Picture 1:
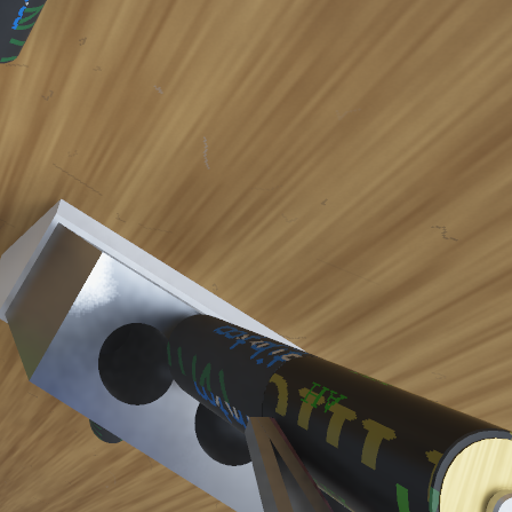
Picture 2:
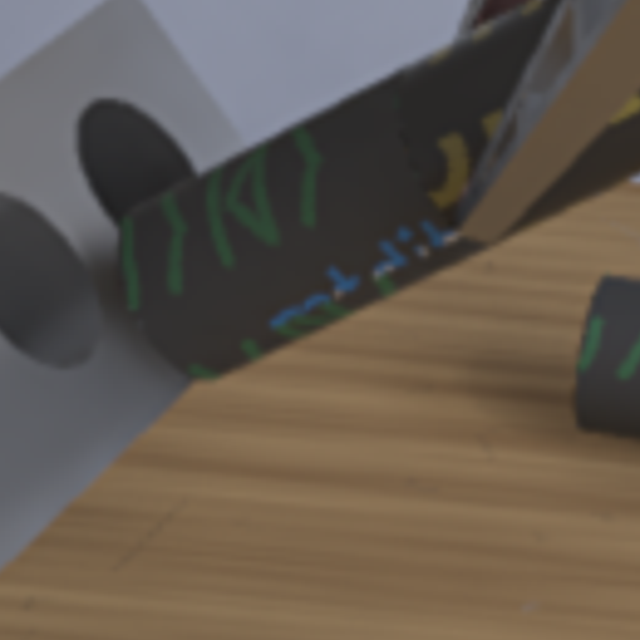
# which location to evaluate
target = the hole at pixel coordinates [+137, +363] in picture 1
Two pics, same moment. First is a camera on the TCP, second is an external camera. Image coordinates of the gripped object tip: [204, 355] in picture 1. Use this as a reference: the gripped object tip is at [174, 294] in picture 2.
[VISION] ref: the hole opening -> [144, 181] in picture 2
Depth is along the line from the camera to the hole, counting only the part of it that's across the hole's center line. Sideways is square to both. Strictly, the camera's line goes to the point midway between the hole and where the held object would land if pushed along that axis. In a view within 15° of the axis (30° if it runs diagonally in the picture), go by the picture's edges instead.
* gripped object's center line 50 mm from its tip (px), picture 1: [370, 445]
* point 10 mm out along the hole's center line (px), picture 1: [153, 381]
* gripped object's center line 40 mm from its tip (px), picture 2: [472, 145]
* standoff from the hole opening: 3 mm
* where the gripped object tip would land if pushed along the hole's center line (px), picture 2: [158, 305]
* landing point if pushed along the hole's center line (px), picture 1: [198, 351]
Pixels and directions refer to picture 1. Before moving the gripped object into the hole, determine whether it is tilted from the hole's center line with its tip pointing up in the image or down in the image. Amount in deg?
down, 6.5°
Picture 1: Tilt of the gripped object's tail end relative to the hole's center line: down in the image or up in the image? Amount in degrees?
up, 6.5°
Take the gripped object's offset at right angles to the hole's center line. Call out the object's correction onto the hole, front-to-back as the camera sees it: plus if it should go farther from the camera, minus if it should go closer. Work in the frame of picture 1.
-10 mm
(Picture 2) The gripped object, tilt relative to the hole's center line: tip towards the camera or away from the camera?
towards
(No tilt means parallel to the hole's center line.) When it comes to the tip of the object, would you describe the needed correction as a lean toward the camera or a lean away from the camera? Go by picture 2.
Away
